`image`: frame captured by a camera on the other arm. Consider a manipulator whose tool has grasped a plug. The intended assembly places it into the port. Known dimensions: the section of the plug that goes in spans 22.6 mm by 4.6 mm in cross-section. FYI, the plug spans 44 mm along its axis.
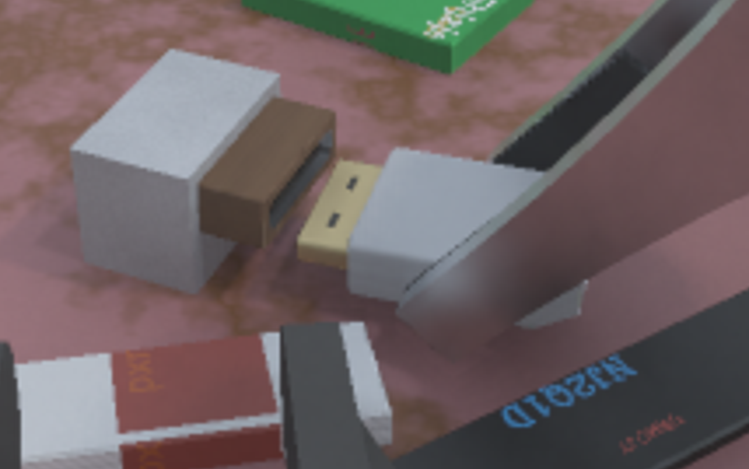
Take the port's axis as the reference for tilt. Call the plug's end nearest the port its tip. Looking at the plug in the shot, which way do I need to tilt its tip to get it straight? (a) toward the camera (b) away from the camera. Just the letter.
b

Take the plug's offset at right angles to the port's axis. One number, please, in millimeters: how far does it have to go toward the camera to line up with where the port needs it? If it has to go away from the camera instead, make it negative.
+3.0 mm

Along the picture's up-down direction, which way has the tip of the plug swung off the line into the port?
Downward

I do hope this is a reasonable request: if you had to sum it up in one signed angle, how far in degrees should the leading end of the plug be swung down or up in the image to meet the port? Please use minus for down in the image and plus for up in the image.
+4°

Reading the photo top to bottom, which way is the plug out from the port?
Toward the bottom

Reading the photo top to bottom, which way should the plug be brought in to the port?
Toward the top
